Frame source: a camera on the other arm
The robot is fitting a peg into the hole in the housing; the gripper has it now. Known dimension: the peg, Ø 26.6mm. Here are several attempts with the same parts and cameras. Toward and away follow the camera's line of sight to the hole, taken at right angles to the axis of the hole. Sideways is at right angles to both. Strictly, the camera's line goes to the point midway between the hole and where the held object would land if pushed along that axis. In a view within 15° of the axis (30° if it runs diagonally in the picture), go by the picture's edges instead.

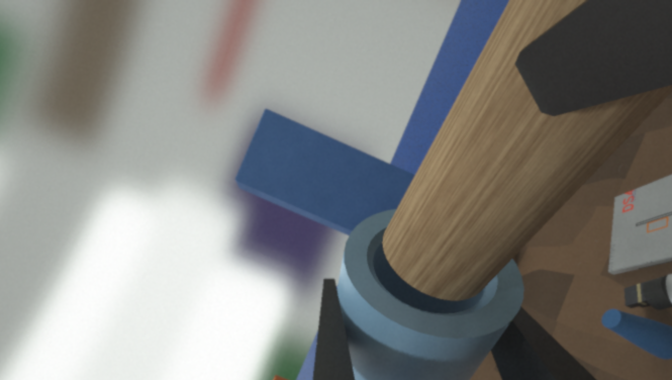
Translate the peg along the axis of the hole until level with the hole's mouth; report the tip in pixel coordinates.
(431, 263)

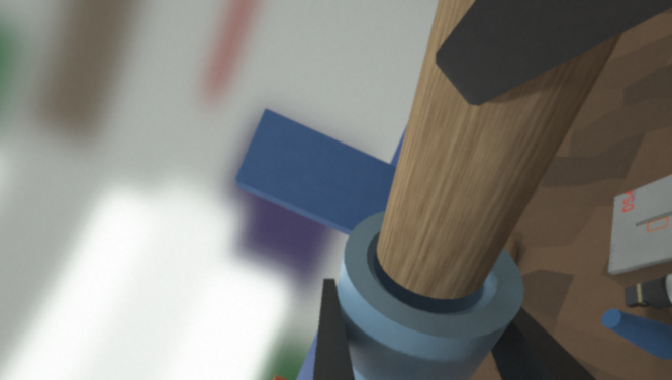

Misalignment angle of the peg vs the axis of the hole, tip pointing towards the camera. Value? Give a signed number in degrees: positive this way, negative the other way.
0

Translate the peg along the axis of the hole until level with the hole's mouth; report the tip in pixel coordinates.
(428, 262)

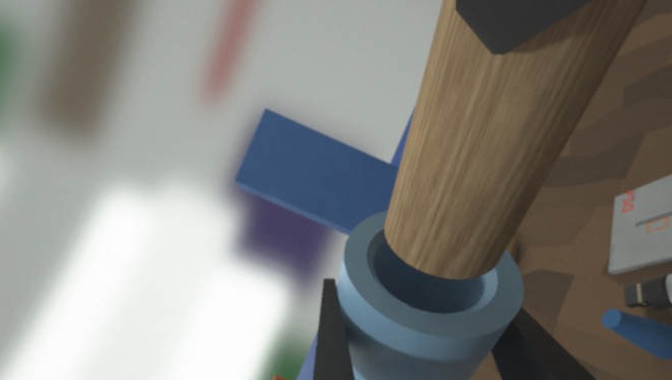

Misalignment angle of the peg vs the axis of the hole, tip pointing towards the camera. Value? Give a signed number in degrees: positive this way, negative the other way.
0

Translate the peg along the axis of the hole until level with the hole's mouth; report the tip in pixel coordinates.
(430, 263)
